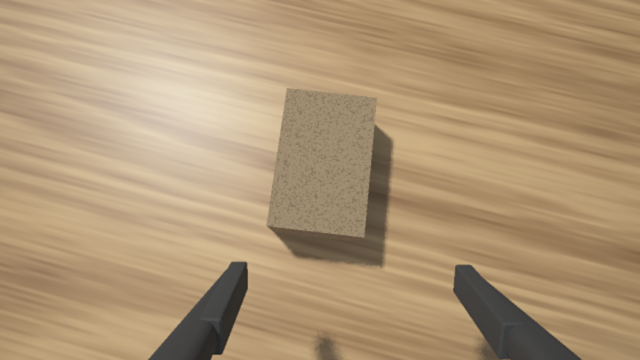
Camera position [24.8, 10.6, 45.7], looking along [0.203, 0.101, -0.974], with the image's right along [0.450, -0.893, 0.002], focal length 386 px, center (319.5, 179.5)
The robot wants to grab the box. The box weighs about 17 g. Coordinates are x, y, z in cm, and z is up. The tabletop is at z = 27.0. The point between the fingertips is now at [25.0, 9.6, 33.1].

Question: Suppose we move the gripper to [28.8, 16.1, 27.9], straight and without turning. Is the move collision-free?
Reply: No

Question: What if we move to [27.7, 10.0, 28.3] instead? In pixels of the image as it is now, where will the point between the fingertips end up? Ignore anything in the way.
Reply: [360, 216]

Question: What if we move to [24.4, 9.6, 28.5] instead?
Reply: [335, 288]
